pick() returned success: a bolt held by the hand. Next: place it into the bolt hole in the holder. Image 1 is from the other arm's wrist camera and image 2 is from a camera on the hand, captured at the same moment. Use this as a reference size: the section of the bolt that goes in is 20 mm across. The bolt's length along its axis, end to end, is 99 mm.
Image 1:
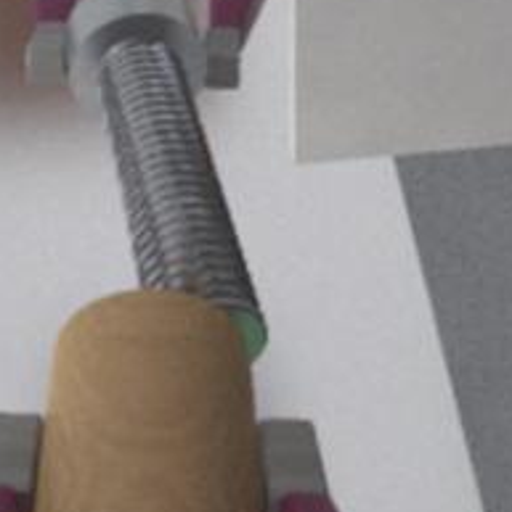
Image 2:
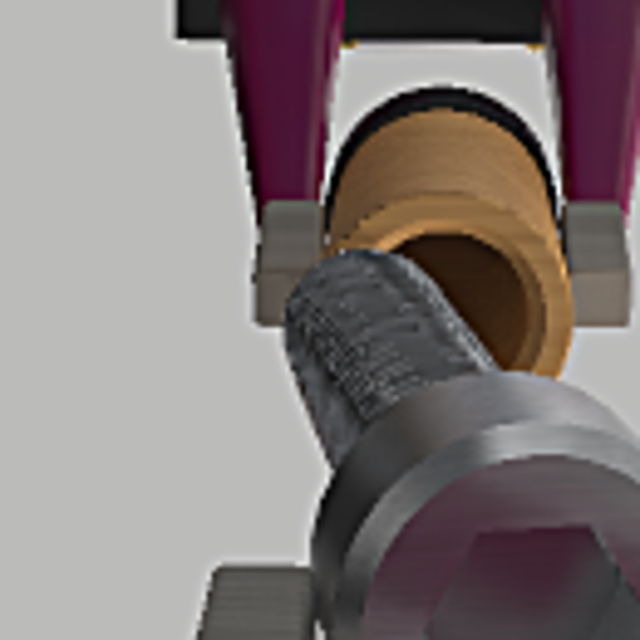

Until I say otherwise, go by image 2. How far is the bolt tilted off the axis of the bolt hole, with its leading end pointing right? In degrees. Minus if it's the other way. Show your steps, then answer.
Leading end at [361, 324]
50 mm back along its center line: [429, 443]
If it were straight, that would be at [344, 461]
The difference has a component of 84.5 px right
At about 10.17 px/mm, that's 84.5 / 10.17 = 8.3 mm
Its back end leans asin(8.3 / 50) = 10° that way, so its leading end points left
Answer: -10

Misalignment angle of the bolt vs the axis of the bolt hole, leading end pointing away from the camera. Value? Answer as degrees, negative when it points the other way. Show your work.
Leading end at [361, 324]
50 mm back along its center line: [429, 443]
If it were straight, that would be at [344, 461]
The difference has a component of 19.8 px toward the camera
At about 9.91 px/mm, that's 19.8 / 9.91 = 2.0 mm
Its back end leans asin(2.0 / 50) = 2° that way, so its leading end points away from the camera
Answer: 2
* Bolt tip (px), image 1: [212, 346]
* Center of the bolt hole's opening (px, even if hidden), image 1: [151, 360]
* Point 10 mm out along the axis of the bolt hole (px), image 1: [152, 317]
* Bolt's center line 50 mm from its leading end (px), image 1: [162, 160]
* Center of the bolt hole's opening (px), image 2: [443, 319]
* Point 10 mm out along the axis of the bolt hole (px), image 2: [443, 342]
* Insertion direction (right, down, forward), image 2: [-0.03, -0.06, 1.00]
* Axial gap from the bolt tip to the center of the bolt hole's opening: 3.2 mm
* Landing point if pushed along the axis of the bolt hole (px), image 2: [362, 317]
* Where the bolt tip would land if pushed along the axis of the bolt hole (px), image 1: [212, 360]
